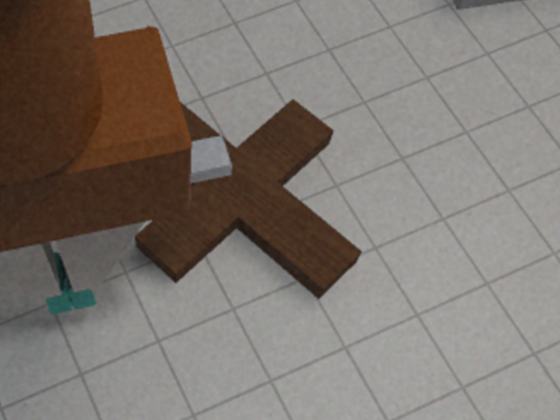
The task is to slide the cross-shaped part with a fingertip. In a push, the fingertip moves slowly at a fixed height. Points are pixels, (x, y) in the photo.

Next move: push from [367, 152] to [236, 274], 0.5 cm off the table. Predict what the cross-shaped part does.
It slides, and turns clockwise by about 45° (seen from above).
